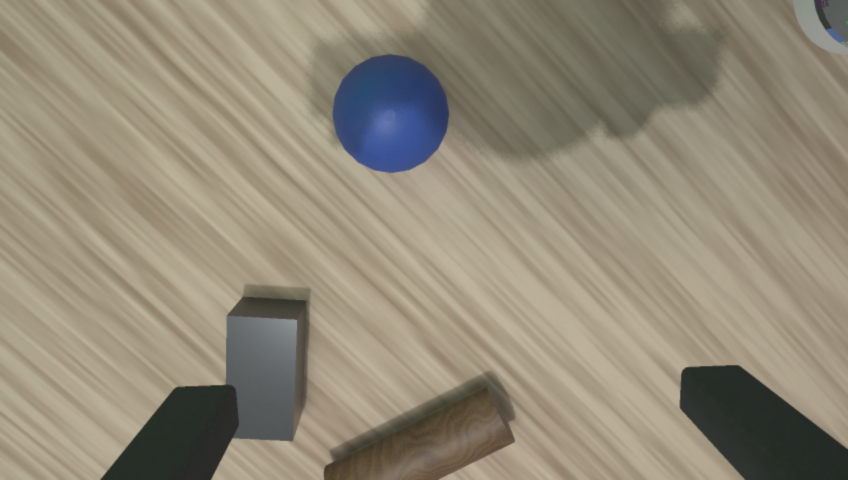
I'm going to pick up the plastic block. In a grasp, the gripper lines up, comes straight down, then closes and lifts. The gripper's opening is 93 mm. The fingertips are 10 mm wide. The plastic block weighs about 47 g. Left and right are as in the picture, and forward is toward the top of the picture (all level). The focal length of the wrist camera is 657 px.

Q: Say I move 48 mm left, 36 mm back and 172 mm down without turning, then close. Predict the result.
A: It slips out as the fingers close.

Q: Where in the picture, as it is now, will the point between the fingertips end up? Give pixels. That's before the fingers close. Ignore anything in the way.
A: (327, 312)
